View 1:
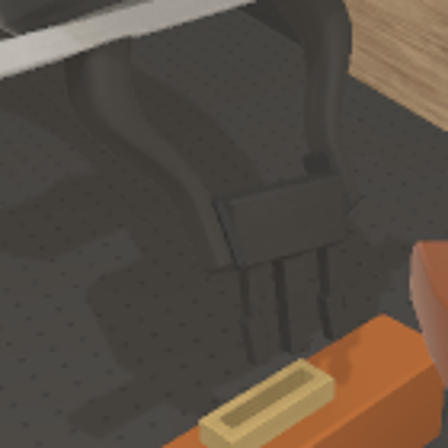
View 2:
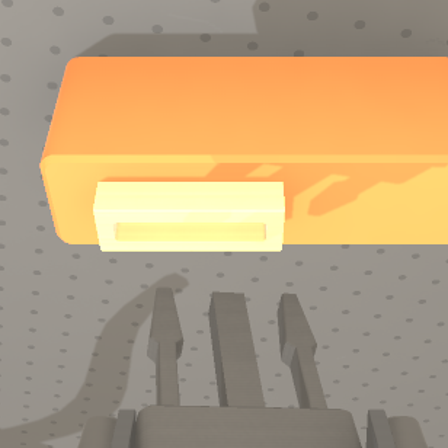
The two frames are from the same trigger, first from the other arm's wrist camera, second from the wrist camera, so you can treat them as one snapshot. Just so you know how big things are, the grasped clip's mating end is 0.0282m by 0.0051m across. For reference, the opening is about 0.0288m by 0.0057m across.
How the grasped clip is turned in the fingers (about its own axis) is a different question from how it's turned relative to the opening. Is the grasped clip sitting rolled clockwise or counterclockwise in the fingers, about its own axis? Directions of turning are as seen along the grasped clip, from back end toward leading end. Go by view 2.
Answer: Clockwise

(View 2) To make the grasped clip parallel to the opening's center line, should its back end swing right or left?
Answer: Left

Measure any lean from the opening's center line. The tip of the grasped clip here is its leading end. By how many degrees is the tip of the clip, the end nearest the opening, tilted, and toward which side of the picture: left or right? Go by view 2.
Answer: 6° to the left

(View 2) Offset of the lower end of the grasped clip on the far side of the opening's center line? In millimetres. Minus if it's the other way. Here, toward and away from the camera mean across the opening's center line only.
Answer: 3.0

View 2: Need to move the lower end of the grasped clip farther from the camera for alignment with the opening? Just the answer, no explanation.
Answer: No

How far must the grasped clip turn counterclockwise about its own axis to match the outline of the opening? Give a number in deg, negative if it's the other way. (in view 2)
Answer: 11

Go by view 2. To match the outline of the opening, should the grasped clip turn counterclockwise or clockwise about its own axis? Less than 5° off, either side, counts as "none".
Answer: Counterclockwise

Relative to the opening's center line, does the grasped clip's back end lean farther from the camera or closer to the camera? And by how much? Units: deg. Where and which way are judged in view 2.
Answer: 14° closer

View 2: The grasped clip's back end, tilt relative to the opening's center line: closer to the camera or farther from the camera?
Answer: Closer

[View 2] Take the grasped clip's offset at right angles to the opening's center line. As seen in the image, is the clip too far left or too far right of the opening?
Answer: Too far right

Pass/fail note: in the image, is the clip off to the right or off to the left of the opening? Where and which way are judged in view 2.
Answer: Off to the right

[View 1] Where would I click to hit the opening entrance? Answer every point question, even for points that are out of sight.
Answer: (268, 397)

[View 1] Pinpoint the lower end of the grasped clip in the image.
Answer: (296, 350)

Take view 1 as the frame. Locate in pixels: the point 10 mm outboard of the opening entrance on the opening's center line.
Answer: (267, 365)

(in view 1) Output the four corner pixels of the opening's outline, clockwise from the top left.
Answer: (217, 418), (300, 367), (316, 376), (232, 429)

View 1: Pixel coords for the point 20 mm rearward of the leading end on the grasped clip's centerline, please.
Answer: (289, 273)

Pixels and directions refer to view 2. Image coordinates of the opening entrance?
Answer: (190, 232)

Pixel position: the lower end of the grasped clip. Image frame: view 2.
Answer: (225, 301)

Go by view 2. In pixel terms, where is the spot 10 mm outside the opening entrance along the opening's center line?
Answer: (187, 276)

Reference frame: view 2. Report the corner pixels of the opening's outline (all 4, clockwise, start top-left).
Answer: (112, 222), (266, 222), (265, 241), (115, 241)

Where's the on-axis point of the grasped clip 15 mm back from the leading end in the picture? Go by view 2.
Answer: (235, 367)

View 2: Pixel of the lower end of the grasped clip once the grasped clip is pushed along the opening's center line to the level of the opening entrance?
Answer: (226, 242)

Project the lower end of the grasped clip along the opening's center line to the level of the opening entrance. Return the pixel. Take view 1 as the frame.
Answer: (296, 390)

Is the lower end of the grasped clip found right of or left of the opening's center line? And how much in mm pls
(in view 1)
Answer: 7.2 mm right
